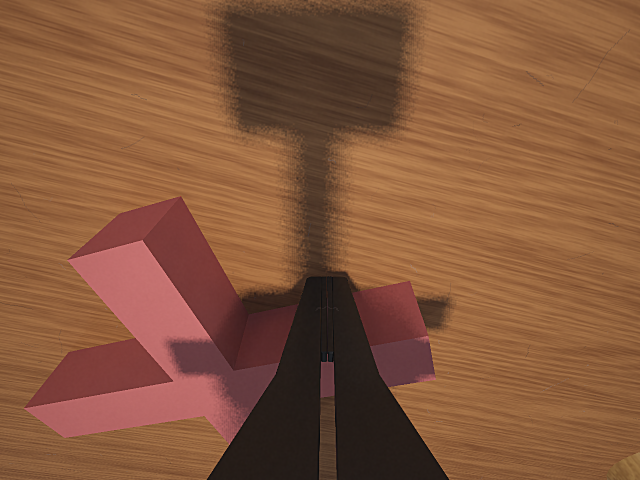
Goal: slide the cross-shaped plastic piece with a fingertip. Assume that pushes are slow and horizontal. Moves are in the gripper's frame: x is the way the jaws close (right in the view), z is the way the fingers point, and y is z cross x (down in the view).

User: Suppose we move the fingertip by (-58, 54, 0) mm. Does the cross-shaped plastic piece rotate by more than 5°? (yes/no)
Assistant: no

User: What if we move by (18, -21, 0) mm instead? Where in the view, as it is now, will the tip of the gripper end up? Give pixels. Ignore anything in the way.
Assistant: (376, 233)

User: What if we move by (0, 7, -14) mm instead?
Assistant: (327, 321)

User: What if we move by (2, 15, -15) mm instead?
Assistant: (331, 337)

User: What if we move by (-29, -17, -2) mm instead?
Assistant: (244, 248)
